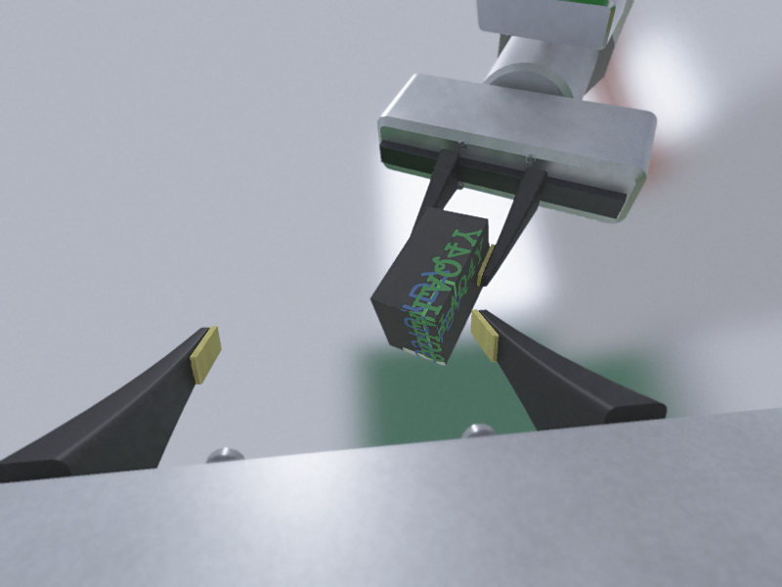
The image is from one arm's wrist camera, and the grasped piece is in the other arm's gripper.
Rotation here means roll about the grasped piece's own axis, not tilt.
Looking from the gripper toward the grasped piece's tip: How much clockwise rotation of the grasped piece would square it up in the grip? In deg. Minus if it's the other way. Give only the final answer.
-8

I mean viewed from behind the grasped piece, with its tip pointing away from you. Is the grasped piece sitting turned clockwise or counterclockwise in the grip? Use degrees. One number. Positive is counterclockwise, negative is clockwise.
-8
